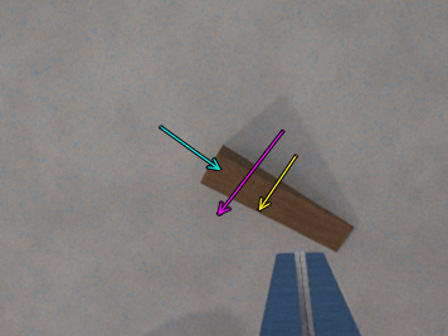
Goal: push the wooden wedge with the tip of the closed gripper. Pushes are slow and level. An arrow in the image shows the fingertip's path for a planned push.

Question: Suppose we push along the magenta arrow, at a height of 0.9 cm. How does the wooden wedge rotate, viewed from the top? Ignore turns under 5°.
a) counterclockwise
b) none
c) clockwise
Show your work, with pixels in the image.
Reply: The push goes from [282, 131] to [219, 213].
In the image, it goes mostly down.
The center of mass is at [262, 192].
The push's line passes left of the center of mass.
Pushing down, left of the center of mass, turns it counterclockwise.
Answer: a
